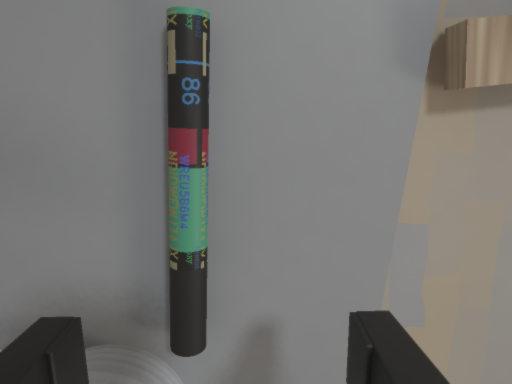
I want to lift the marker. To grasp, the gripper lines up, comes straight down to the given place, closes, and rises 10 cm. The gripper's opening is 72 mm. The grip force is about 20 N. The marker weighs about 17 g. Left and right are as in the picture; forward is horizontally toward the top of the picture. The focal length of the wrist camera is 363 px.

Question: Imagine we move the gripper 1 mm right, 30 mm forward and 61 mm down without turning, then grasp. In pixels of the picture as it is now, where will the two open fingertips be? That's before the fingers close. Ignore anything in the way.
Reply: (144, 196) and (314, 194)

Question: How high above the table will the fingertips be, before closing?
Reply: 5 mm

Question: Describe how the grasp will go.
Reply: It's held firmly, and lifts cleanly.

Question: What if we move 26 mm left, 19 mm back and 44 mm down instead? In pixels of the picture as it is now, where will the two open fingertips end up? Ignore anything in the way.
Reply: (72, 324) and (251, 321)
